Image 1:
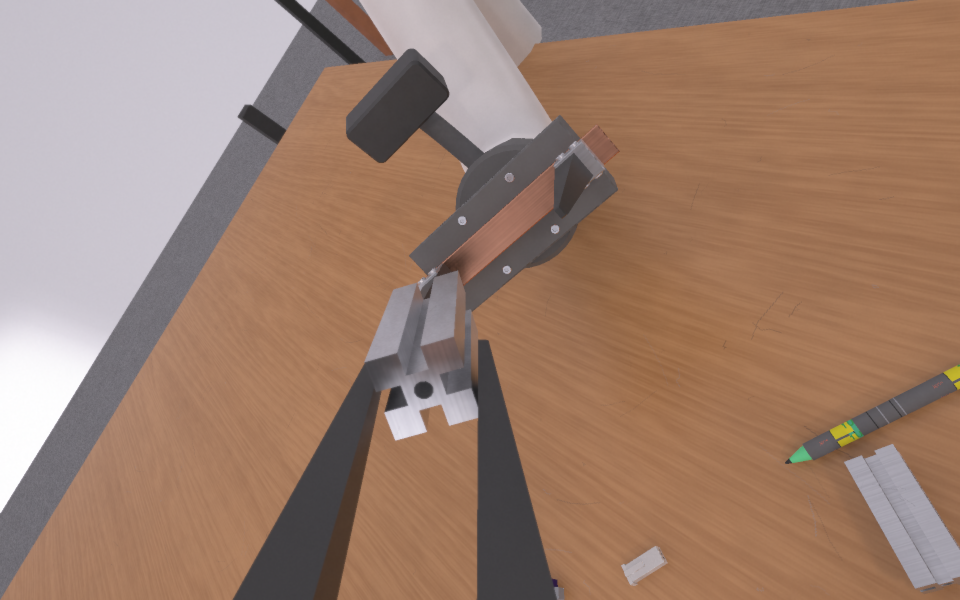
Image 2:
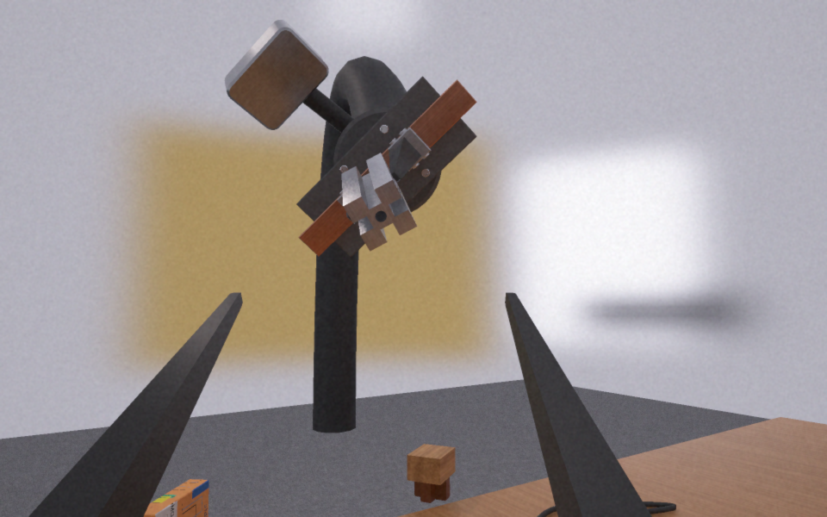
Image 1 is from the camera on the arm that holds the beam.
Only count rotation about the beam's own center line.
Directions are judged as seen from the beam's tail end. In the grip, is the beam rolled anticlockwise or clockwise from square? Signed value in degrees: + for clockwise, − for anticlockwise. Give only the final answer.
-17
